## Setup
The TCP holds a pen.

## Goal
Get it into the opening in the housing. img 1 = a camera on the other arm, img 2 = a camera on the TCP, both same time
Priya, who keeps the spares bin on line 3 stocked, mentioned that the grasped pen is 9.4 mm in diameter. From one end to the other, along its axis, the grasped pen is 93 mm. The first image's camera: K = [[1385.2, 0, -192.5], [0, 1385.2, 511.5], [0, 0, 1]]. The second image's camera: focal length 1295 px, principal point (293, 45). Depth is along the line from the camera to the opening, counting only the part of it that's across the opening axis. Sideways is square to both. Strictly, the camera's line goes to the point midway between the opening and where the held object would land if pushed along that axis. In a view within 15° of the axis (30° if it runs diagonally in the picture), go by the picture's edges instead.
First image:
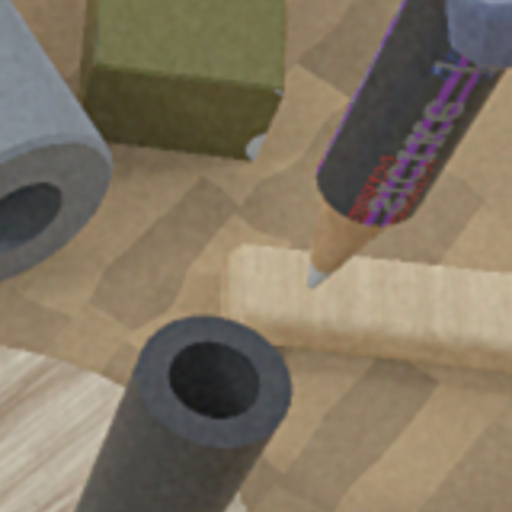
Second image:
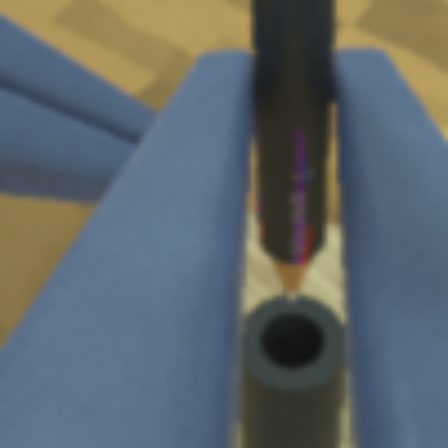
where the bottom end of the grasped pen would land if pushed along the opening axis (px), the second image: (291, 365)
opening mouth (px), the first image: (214, 379)
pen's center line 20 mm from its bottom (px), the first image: (392, 144)
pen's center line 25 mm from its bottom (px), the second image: (292, 187)
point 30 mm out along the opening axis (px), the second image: (293, 222)
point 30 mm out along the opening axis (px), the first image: (306, 200)
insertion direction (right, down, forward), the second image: [0.00, 0.70, 0.71]
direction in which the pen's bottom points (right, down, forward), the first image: [-0.02, 0.45, 0.89]
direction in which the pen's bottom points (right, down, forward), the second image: [0.00, 0.70, 0.71]
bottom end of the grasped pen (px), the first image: (311, 285)
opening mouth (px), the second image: (292, 340)
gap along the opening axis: 18.3 mm
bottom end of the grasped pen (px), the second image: (291, 298)
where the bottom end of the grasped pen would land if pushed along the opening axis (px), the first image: (254, 385)
